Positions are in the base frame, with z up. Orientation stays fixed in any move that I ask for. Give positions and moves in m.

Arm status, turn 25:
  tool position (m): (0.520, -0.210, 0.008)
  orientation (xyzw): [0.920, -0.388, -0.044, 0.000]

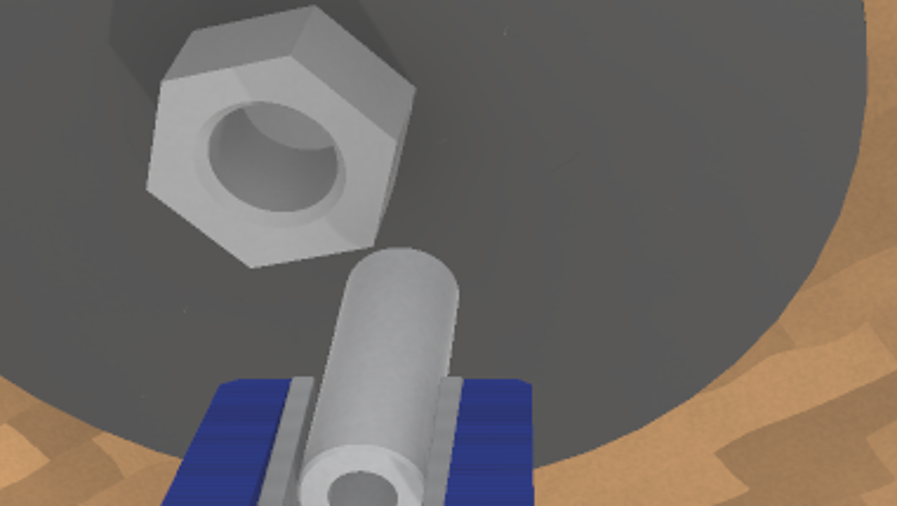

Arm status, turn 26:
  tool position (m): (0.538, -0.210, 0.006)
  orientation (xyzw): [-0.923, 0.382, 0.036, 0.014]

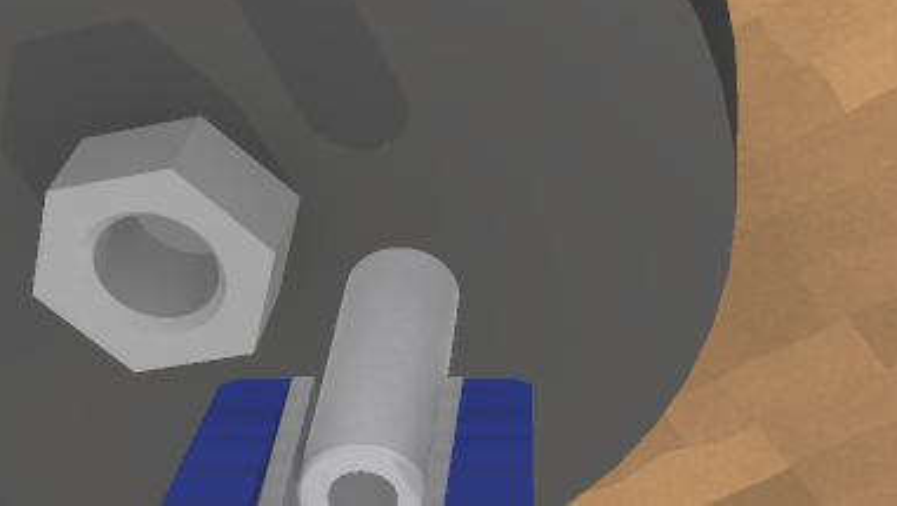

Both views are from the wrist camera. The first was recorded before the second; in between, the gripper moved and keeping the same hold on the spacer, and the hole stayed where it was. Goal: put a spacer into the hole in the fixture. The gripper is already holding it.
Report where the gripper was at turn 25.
(0.520, -0.210, 0.008)

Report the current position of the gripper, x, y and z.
(0.538, -0.210, 0.006)

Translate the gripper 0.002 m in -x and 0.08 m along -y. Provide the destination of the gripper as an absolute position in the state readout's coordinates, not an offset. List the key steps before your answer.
Now at (0.538, -0.210, 0.006)
Move by (-0.002, -0.080, 0.000)
x: 0.538 - 0.002 = 0.536
y: -0.210 - 0.080 = -0.290
z: 0.006 + 0.000 = 0.006
Answer: (0.536, -0.290, 0.006)
